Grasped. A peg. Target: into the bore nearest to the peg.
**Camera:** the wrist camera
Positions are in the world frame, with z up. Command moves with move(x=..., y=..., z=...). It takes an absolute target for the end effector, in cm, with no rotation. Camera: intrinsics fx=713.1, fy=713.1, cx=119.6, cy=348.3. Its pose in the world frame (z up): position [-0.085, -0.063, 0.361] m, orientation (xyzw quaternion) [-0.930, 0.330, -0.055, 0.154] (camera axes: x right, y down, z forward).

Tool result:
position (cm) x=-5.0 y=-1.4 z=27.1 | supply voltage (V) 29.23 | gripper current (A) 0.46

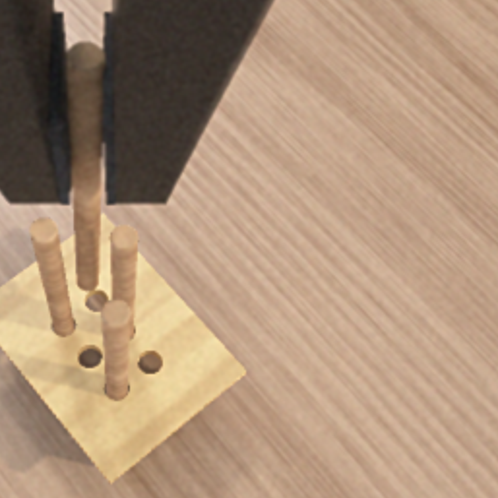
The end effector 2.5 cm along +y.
move(x=-5.0, y=1.1, z=27.1)
